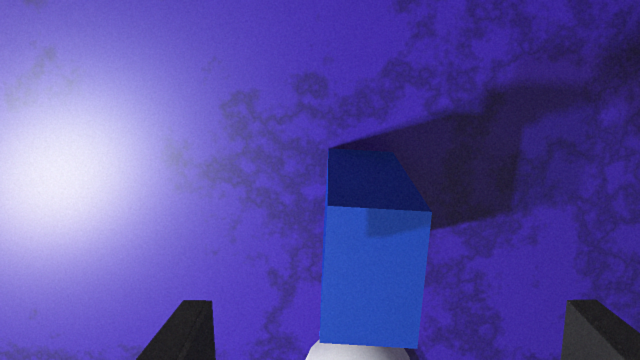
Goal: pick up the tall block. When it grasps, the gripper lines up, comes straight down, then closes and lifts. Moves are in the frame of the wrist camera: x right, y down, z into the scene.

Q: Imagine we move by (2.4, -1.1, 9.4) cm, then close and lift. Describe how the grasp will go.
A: A finger hits the tall block on the way in.
